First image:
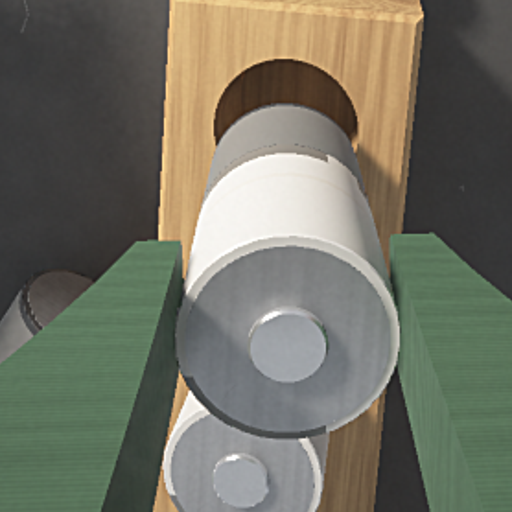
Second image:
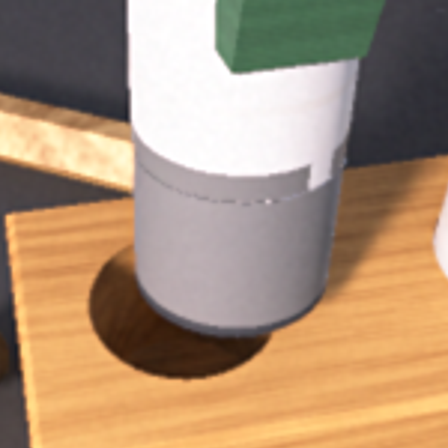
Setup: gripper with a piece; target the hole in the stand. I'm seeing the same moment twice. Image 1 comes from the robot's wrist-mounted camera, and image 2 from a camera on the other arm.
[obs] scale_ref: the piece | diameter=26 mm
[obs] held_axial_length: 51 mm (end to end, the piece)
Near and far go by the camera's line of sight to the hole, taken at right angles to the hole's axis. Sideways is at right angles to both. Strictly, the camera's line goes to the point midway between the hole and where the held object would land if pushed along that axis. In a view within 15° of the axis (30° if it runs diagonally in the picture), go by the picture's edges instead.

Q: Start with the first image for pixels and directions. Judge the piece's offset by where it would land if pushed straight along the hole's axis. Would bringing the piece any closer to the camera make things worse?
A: No
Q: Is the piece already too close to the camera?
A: No
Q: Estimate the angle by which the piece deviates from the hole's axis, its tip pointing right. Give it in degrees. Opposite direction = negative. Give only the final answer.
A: -8.6
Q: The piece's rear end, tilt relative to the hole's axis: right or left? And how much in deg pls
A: 8.6 degrees right
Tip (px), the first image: (284, 172)
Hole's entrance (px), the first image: (285, 130)
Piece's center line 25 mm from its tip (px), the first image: (286, 238)
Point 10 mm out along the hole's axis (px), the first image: (277, 147)
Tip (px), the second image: (231, 273)
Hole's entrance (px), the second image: (184, 301)
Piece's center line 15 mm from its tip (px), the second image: (236, 181)
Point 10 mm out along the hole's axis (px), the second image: (185, 251)
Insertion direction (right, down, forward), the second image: [-0.01, 0.64, 0.77]
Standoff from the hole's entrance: 3.5 mm
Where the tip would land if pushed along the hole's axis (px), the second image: (230, 289)
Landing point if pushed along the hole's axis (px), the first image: (287, 166)
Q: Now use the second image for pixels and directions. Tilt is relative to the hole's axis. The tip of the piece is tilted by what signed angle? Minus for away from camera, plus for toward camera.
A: +8.7°
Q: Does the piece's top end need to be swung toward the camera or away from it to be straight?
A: The top end needs to be swung toward the camera.
